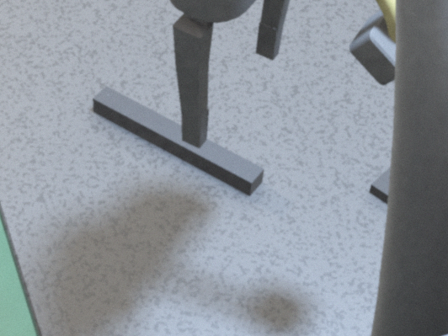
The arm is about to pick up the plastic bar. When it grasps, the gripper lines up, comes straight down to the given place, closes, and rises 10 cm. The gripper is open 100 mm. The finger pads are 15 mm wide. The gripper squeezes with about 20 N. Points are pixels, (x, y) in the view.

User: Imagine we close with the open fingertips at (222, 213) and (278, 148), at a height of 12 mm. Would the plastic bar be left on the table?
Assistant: No
